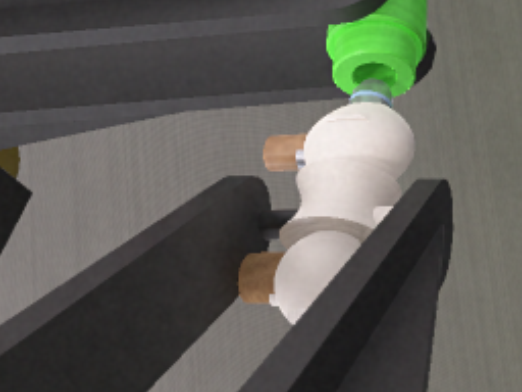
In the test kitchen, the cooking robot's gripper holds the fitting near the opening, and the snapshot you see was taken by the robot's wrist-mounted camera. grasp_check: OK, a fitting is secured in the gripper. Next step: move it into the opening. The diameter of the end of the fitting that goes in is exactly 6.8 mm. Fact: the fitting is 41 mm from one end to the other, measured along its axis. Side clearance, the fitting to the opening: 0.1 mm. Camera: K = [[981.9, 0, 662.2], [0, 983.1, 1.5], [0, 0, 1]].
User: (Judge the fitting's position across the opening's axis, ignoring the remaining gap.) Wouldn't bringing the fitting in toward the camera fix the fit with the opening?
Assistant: Yes
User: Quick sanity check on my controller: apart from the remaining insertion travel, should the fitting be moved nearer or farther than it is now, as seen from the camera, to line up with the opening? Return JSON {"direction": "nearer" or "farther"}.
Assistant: {"direction": "nearer"}
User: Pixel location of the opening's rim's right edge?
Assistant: (396, 77)
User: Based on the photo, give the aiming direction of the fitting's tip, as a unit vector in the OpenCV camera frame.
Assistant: [0.01, -0.75, 0.67]
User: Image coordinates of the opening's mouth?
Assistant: (374, 76)
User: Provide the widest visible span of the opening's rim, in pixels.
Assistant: 44 px
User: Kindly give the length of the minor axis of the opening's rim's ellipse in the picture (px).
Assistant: 26 px
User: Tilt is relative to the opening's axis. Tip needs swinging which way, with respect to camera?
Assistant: Away from the camera.
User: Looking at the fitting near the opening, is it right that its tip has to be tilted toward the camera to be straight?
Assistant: No
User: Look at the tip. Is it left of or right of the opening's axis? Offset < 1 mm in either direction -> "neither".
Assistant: neither
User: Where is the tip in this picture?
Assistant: (375, 87)
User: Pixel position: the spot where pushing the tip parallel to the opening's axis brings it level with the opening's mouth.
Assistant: (375, 82)
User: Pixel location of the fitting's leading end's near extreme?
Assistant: (375, 78)
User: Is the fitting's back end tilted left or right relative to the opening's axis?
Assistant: Left
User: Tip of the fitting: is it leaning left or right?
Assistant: Right.
